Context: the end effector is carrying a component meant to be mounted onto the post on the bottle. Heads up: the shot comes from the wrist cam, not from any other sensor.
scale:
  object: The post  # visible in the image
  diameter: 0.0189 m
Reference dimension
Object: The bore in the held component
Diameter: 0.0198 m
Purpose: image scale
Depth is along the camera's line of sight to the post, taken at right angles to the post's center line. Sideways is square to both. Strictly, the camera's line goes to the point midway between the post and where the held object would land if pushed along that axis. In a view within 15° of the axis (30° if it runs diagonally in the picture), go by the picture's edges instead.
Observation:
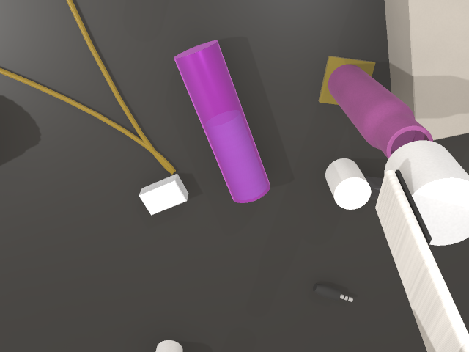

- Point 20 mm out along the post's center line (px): (430, 168)
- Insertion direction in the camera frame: [0.01, -0.44, 0.90]
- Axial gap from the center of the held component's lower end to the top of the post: 17.1 mm
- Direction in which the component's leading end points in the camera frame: [0.12, -0.44, 0.89]
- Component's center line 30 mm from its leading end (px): (443, 211)
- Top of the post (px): (410, 147)
